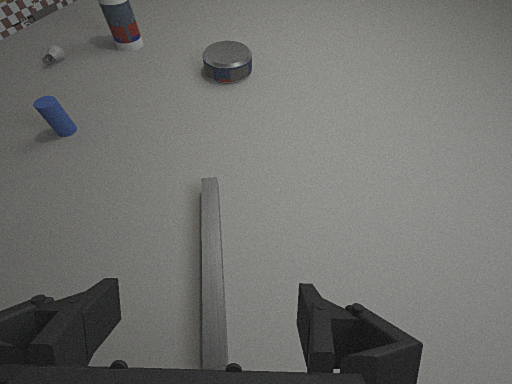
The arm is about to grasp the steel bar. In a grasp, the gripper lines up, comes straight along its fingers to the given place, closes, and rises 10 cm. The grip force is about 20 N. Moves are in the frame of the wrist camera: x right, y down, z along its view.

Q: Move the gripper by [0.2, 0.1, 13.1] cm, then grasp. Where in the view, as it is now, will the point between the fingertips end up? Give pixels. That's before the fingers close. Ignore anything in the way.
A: [234, 247]

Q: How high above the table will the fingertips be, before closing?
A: 1.4 cm

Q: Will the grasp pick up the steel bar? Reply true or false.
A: true

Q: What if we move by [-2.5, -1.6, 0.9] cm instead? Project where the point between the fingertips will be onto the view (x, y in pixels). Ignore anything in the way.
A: [165, 264]

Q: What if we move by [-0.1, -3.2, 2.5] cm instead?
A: [214, 230]
